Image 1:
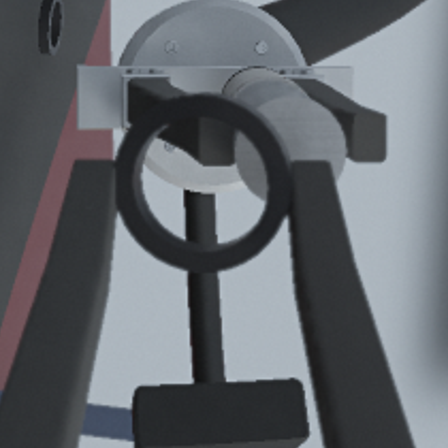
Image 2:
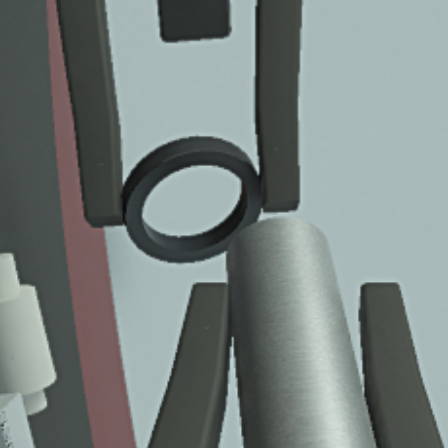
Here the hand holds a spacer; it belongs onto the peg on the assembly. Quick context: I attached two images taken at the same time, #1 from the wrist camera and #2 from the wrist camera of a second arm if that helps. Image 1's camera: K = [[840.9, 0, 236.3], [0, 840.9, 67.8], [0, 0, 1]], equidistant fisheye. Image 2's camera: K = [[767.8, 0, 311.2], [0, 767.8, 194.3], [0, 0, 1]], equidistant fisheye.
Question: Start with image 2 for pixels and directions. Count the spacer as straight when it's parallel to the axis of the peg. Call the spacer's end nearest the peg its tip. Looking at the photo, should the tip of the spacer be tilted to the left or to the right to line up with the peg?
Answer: To the left.
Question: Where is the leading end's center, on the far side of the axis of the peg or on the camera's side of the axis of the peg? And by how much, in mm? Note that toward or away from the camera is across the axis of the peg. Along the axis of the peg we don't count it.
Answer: Camera's side, 3.7 mm
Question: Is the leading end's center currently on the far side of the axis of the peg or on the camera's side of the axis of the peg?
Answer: Camera's side
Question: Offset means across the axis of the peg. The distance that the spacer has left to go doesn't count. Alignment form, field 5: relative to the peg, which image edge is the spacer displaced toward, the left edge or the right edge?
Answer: Left edge
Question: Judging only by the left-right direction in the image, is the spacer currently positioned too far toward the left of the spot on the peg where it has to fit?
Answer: Yes
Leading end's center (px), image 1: (205, 179)
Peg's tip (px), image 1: (290, 152)
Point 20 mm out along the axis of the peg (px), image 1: (301, 167)
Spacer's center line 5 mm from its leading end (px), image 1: (200, 184)
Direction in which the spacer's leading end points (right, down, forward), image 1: [0.18, -0.04, 0.98]
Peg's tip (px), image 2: (277, 256)
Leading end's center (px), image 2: (195, 210)
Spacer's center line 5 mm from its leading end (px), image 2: (190, 197)
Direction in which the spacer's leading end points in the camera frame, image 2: [0.35, 0.60, -0.72]
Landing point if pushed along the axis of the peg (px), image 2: (197, 252)
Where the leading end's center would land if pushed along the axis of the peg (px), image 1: (206, 167)
